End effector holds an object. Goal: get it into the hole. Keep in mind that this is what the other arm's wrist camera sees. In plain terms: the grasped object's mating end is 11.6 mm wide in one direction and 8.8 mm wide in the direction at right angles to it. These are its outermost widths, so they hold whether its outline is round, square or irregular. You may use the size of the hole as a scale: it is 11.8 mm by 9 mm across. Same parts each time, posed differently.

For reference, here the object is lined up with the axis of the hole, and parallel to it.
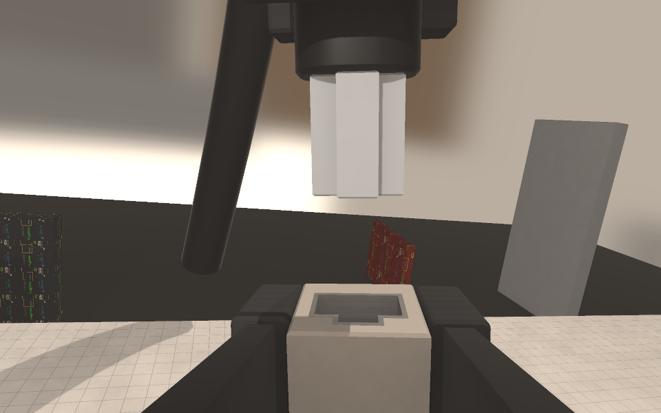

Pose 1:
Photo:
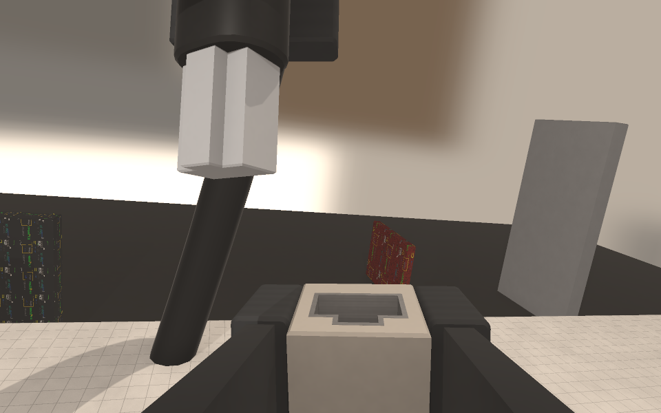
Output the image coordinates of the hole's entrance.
(357,304)
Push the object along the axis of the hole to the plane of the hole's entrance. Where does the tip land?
(234,306)
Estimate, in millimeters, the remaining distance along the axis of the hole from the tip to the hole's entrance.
19.0 mm

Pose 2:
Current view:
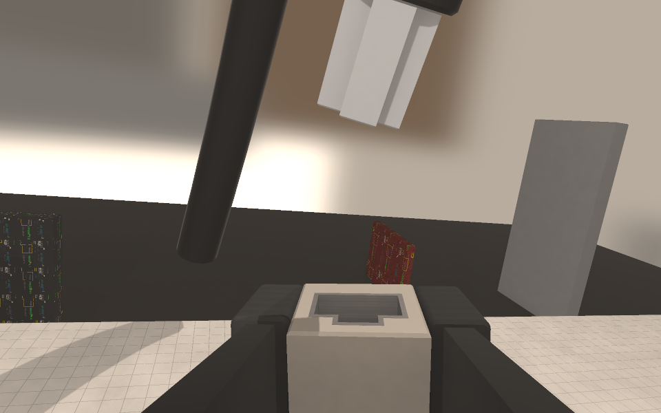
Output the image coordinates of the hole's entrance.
(357,304)
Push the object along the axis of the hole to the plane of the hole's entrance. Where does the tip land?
(359,291)
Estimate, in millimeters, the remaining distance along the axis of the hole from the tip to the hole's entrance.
27.0 mm

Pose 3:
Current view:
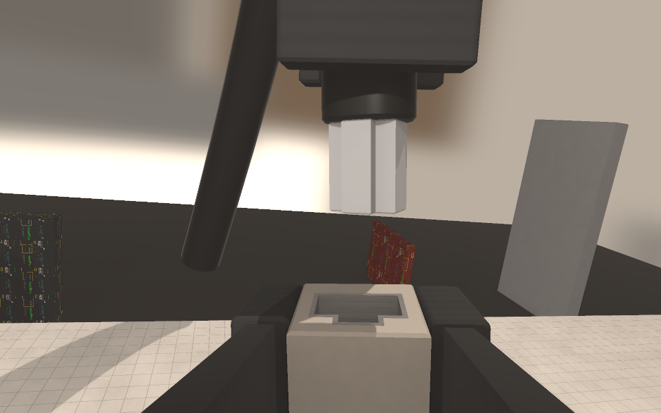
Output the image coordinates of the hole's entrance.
(357,304)
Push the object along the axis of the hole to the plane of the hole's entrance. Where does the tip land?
(368,270)
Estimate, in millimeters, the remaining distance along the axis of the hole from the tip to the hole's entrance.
10.8 mm

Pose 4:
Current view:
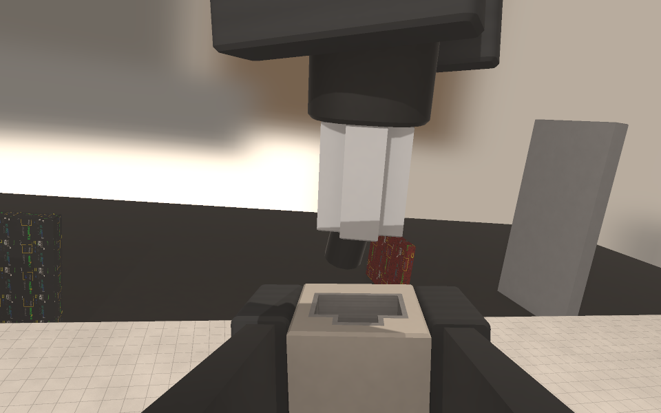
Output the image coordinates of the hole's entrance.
(357,304)
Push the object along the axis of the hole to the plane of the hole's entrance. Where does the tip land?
(360,297)
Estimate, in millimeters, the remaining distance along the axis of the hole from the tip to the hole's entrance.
11.0 mm

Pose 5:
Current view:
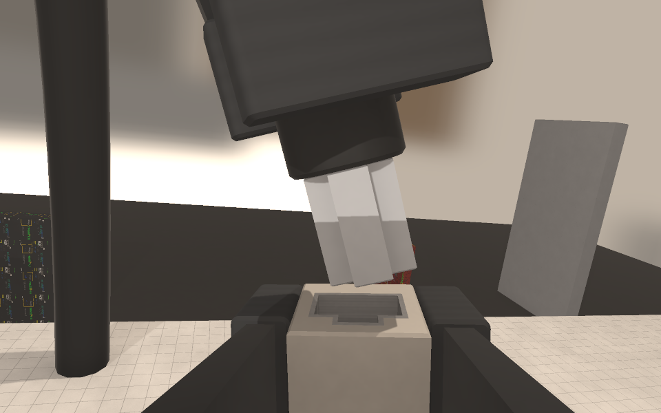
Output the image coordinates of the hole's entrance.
(357,304)
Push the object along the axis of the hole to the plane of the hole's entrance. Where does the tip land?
(372,305)
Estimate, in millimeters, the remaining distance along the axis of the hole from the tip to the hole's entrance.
5.1 mm

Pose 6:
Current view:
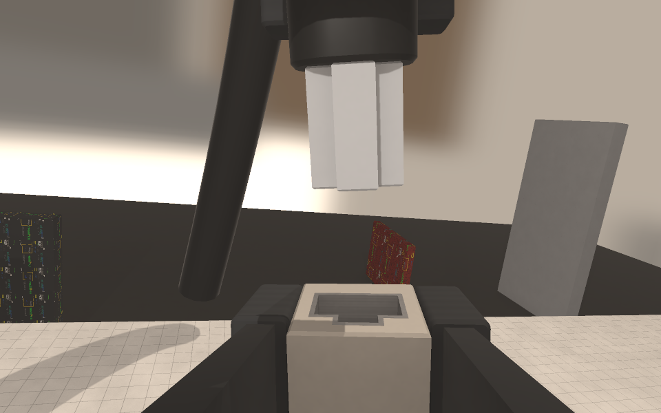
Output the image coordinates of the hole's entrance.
(357,304)
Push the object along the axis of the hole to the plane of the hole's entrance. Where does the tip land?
(357,304)
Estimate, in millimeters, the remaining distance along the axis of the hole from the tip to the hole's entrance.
17.4 mm

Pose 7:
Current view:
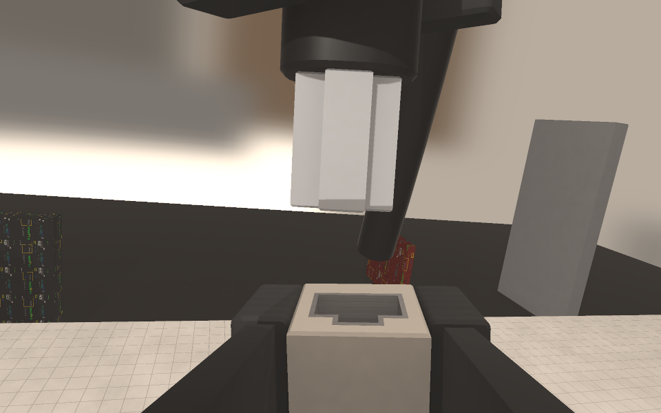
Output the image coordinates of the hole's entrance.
(357,304)
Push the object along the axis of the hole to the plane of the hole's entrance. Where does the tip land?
(341,324)
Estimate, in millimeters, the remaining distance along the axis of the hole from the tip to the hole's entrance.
15.3 mm
